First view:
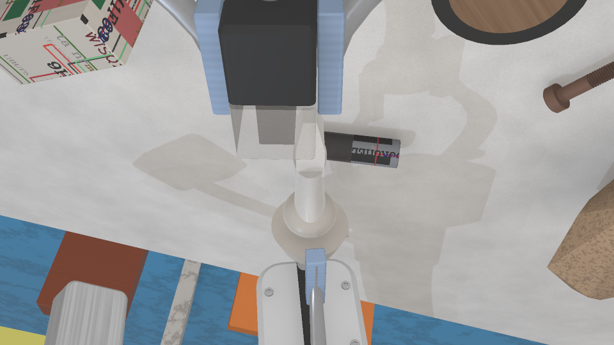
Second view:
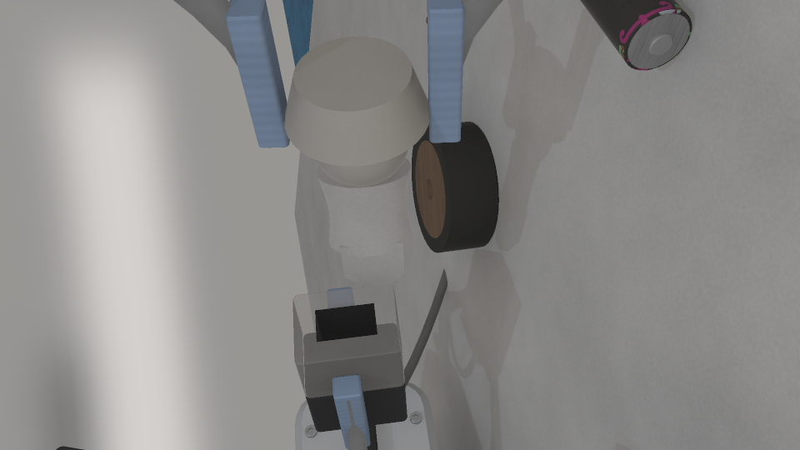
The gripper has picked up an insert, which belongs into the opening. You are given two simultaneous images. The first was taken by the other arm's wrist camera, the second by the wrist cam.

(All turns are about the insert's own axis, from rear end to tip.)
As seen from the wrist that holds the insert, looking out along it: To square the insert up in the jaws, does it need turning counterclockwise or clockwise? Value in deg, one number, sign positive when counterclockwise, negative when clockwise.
-4
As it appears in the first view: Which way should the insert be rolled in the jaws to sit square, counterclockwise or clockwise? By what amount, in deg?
counterclockwise, 4°
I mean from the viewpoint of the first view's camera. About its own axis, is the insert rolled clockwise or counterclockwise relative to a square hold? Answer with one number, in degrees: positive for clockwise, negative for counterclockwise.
4
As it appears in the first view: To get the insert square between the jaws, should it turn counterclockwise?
yes
